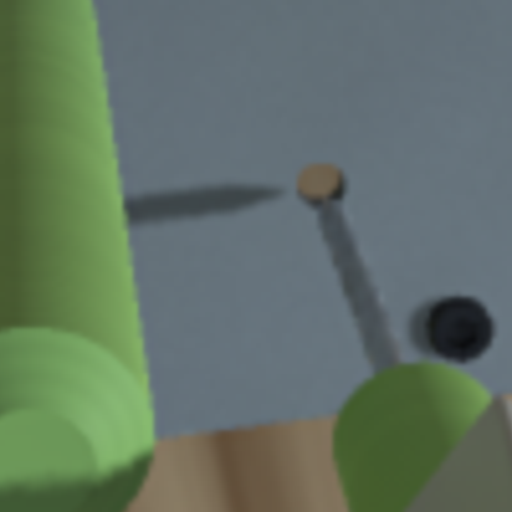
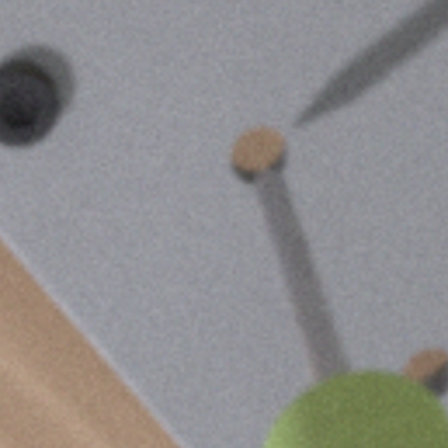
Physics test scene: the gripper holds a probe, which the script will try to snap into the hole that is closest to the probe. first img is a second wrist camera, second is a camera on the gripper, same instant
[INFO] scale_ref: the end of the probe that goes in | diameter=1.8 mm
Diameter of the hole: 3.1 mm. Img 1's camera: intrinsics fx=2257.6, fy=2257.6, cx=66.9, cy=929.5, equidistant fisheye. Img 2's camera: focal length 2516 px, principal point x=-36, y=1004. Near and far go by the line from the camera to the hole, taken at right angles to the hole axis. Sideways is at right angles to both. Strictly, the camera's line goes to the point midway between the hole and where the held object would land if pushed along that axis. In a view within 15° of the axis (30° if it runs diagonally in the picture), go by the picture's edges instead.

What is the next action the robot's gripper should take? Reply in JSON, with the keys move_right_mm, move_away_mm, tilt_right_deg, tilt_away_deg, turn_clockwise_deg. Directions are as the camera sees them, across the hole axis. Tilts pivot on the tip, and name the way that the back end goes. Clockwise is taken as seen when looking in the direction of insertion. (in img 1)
{"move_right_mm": 0.0, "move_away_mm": -0.1, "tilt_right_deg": 0, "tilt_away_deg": 0, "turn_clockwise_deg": 0}
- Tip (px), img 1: x=325, y=199
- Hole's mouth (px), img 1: x=320, y=186
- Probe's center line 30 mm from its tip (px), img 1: x=403, y=404
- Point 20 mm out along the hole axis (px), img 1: x=367, y=308
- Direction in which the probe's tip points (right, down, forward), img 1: [-0.03, -0.62, 0.79]
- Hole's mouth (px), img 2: x=259, y=156
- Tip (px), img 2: x=263, y=169
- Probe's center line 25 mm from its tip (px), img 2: x=328, y=370
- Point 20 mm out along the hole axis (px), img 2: x=310, y=307
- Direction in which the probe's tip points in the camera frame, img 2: [-0.02, -0.62, 0.78]
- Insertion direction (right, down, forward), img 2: [-0.03, -0.62, 0.79]
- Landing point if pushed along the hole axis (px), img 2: x=258, y=155
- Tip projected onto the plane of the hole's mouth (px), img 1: x=321, y=187
